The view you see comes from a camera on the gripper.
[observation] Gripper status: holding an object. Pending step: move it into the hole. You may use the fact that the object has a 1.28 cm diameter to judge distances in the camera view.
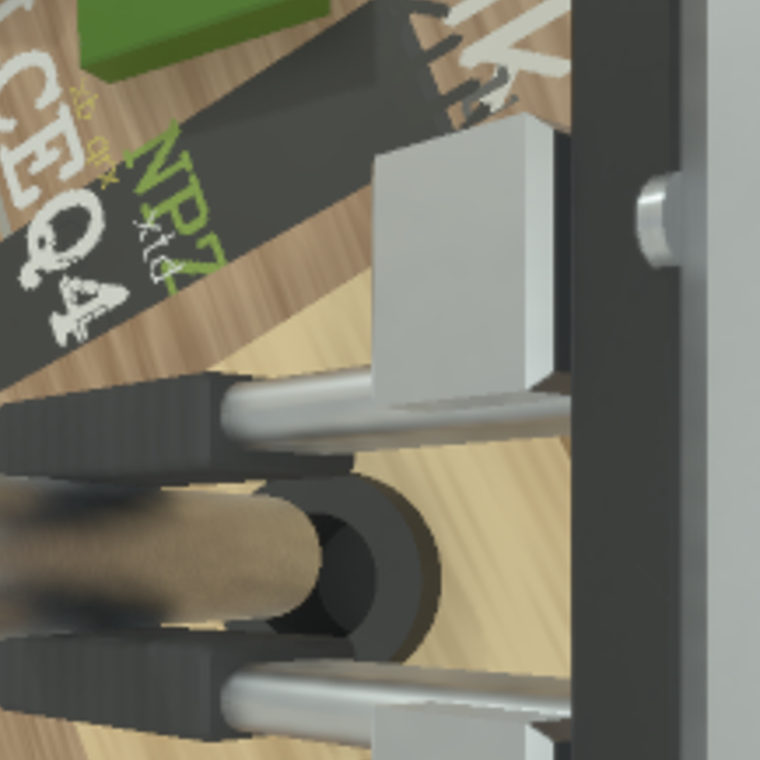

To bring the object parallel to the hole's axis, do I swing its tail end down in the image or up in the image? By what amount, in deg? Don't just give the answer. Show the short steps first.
Leading end at (269, 556)
30 mm back along its center line: (115, 556)
If it were straight, that would be at (116, 555)
The difference has a component of 1.4 px down in the image
At about 11.35 px/mm, that's 1.4 / 11.35 = 0.1 mm
Its tail end leans asin(0.1 / 30) = 0° that way
So: 0°

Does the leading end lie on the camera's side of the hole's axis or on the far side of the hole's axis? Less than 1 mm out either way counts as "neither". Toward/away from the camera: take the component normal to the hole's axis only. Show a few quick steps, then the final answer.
Leading end at (269, 556), hole at (312, 579)
Gap along the axis ≈ 19.8 mm
Pushed straight in, it lands at (345, 557)
Its miss has a component of 33.8 px towards the camera
Scale that way ≈ 8.02 px/mm
Offset = 33.8 / 8.02 = 4.2 mm
So: camera's side
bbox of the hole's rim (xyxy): [251, 512, 376, 646]
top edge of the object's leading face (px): (269, 511)
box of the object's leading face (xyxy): [228, 511, 312, 602]
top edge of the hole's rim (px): (311, 512)
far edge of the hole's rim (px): (251, 579)
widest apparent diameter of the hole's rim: 134 px
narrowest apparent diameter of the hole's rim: 125 px
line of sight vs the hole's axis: 24°
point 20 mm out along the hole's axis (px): (232, 580)
